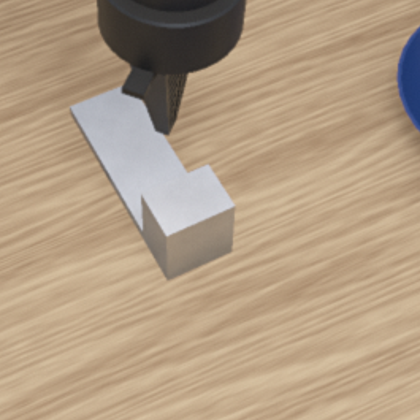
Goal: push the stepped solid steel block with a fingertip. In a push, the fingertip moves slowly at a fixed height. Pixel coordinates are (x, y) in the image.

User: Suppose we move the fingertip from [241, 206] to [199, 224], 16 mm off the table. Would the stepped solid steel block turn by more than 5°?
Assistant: Yes.
